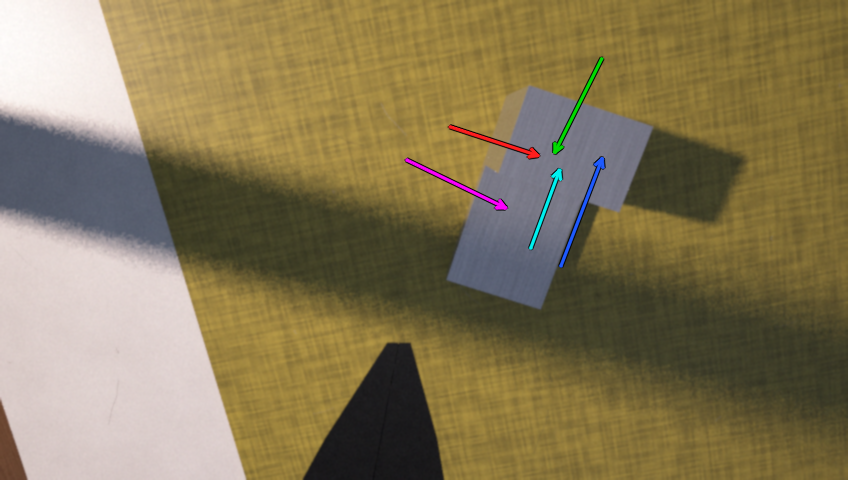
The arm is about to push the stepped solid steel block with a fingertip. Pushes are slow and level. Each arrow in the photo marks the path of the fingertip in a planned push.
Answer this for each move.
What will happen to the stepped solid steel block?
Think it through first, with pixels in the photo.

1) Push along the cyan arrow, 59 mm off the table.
Center of mass: (544, 172)
Path: (530, 248) to (559, 170)
The line of the push goes through the center of mass.
That leaves almost no lever to turn it.
Answer: It slides along with almost no turn.
